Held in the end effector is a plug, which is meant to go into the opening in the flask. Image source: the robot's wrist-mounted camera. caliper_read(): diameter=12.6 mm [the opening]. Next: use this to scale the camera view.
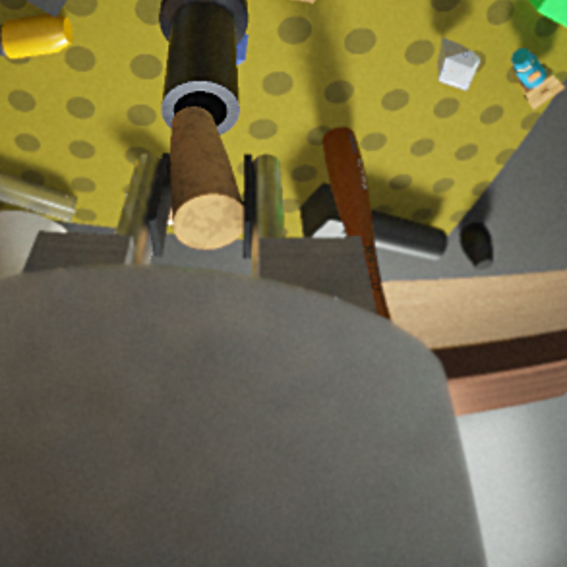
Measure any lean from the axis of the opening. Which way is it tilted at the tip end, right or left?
left
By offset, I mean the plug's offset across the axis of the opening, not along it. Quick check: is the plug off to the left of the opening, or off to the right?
It's off to the left.
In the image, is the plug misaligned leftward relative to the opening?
Yes
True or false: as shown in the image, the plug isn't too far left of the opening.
False
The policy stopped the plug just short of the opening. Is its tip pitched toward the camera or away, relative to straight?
Its tip is pitched away from the camera.
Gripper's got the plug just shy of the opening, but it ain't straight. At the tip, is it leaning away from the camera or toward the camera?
Away
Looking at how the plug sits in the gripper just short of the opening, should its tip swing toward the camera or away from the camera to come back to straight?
Its tip should swing 13° toward the camera.
